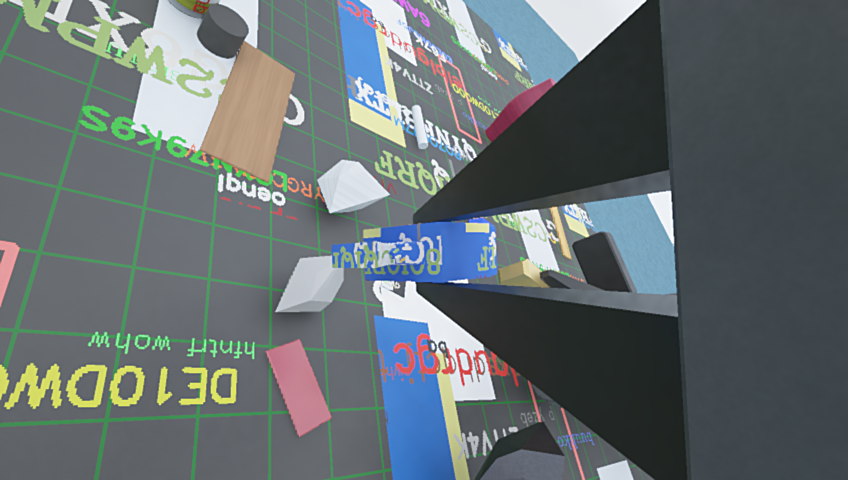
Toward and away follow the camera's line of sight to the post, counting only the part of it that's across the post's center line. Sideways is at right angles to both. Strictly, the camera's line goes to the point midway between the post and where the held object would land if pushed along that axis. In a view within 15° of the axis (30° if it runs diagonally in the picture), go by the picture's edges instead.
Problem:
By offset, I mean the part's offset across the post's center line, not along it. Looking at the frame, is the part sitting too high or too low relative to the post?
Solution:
Too low
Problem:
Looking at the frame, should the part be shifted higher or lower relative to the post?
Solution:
Higher
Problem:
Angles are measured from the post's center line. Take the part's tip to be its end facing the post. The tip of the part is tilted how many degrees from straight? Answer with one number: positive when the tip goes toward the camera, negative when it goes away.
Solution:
-14°
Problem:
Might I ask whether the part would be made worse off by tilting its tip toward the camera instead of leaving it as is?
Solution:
No
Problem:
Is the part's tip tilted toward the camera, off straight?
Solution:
No.
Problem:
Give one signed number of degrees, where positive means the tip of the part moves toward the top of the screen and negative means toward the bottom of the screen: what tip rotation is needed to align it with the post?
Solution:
-22
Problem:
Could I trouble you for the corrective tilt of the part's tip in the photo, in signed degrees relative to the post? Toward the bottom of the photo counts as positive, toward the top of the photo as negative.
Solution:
+22°
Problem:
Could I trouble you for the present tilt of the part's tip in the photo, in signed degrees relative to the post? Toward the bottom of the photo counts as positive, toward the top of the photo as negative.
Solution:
-22°
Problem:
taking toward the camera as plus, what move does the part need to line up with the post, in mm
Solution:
+3.5 mm
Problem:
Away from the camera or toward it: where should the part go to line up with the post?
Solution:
Toward it
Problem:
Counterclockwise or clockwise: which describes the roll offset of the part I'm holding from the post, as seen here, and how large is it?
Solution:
Clockwise, 20°.
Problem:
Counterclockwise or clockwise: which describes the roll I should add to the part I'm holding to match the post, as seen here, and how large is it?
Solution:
Counterclockwise, 20°.
